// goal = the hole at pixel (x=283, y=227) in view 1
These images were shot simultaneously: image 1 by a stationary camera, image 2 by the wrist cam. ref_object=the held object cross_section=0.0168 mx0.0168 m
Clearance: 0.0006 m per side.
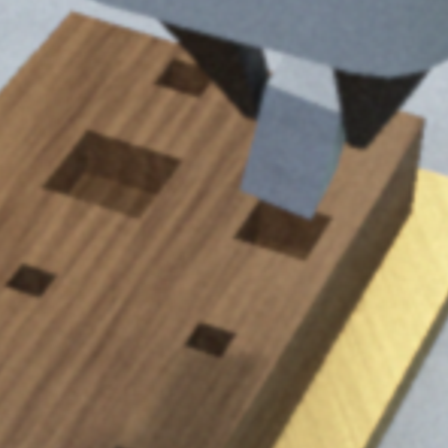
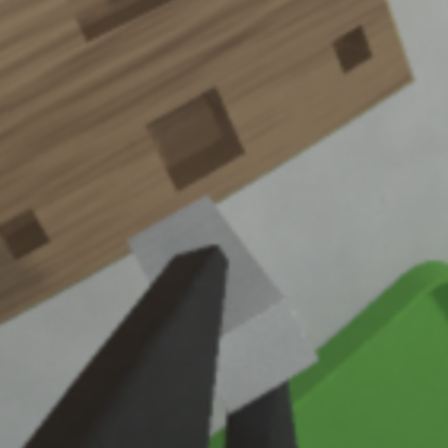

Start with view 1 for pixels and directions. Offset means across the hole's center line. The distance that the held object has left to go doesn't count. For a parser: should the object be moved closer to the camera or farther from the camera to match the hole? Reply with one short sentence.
It should be moved farther from the camera.

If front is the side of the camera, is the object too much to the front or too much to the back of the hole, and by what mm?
Too much to the front, 17.8 mm.

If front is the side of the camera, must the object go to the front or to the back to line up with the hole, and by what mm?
To the back, 17.8 mm.

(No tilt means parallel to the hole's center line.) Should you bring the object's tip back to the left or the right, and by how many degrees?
The right, 6°

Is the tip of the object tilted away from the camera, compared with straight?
Yes

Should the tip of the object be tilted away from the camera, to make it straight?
No

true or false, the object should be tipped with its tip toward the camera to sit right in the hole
true
